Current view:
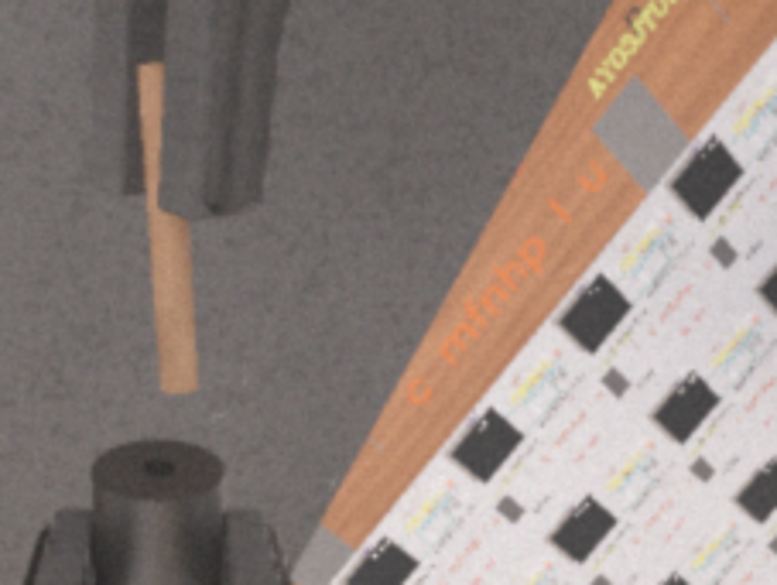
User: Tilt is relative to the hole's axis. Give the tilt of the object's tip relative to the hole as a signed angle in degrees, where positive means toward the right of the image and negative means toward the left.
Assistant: +3.8°
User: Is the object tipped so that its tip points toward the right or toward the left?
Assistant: Its tip points toward the right.
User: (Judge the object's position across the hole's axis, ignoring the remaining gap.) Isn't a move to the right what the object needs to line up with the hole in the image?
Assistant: No
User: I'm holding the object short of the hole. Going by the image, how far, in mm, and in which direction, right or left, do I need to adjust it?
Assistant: 2.8 mm, left
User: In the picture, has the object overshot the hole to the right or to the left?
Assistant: It has overshot to the right.
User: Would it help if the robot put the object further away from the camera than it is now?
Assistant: Yes
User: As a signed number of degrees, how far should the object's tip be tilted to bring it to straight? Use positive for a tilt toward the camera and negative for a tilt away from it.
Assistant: -4.3°
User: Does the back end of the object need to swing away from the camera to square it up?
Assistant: No
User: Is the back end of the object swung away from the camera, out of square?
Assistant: Yes
